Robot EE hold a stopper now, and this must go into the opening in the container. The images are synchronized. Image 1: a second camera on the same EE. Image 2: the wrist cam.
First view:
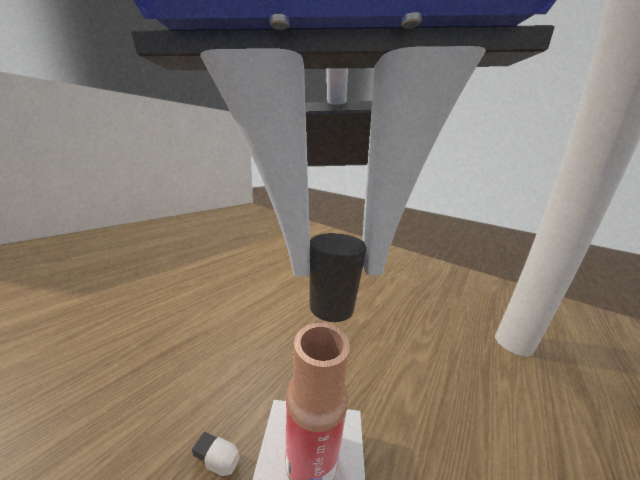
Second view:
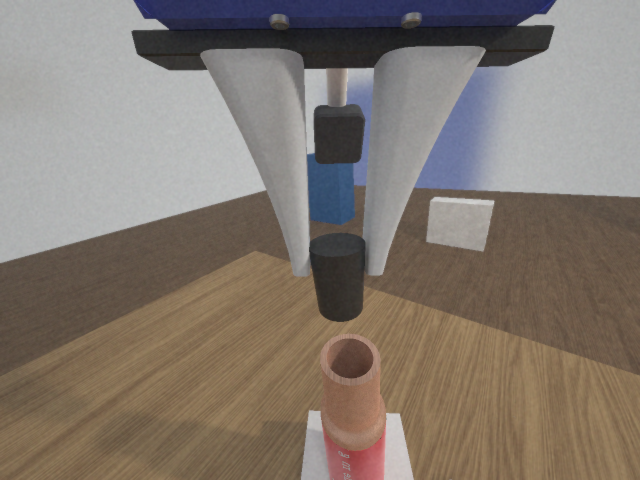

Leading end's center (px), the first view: x=331, y=306
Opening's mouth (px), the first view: x=322, y=342
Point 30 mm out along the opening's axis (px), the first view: x=326, y=295
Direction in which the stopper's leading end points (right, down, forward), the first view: [-0.06, 0.93, 0.37]
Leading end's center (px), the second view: x=340, y=306
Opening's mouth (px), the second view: x=349, y=356
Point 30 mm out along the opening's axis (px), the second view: x=347, y=308
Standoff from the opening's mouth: 28 mm
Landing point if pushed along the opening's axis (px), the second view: x=343, y=348
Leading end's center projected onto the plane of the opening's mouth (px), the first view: x=327, y=350
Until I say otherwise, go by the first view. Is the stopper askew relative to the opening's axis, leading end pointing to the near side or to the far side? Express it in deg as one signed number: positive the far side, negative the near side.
0
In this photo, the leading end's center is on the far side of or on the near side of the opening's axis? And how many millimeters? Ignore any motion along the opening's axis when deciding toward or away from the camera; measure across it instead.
Near side, 5 mm
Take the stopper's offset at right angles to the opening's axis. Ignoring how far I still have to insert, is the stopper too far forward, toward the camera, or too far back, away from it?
It's too far forward.
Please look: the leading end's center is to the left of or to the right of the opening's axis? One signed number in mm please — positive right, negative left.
3
